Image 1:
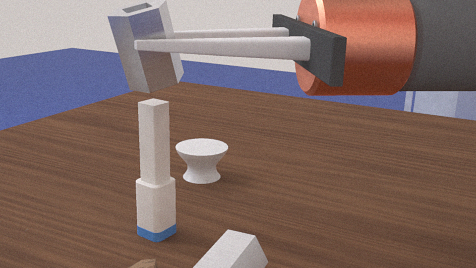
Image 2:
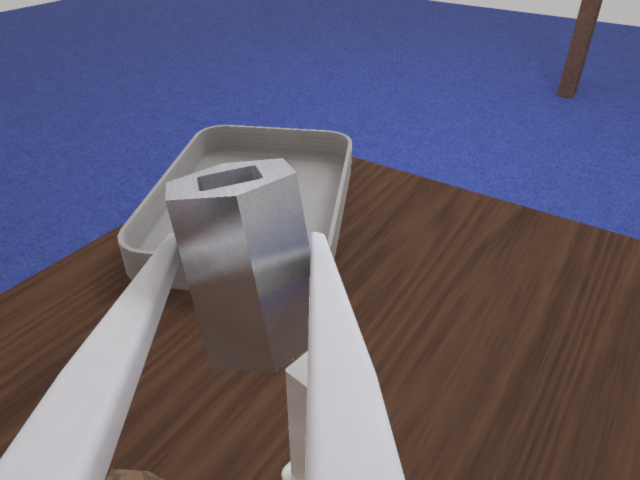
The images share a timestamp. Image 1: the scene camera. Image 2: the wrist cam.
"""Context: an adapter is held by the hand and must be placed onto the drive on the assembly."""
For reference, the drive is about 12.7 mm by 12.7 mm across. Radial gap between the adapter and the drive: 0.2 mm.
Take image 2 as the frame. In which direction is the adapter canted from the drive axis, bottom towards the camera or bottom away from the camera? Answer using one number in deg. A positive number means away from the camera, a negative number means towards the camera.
-14
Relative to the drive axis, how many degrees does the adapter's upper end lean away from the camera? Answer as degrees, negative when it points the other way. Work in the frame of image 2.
14
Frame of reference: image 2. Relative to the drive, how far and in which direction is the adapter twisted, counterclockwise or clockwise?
It's twisted 32° clockwise.
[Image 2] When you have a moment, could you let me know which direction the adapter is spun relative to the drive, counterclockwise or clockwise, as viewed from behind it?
Clockwise
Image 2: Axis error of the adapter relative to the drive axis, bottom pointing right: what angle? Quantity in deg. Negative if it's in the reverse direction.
8
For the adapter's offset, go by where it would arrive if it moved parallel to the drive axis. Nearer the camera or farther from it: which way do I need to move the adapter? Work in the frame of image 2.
Farther from it.
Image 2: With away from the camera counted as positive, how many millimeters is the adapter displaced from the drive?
-2 mm
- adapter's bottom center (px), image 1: (157, 81)
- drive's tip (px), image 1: (153, 102)
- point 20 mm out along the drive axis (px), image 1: (152, 66)
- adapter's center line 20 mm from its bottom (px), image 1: (147, 45)
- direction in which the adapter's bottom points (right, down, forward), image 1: [0.18, 0.87, 0.46]
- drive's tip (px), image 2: (318, 368)
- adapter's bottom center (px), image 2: (264, 337)
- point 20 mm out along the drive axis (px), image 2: (318, 311)
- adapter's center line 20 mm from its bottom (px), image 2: (247, 261)
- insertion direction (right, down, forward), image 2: [0.00, 0.82, 0.58]
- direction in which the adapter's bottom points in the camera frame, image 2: [0.15, 0.92, 0.37]
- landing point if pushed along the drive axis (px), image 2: (267, 377)
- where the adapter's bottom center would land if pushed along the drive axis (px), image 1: (158, 107)
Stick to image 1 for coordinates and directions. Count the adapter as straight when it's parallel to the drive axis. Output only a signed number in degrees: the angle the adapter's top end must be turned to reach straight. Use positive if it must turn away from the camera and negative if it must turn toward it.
8
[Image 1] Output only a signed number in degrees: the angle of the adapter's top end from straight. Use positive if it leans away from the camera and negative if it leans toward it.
-8
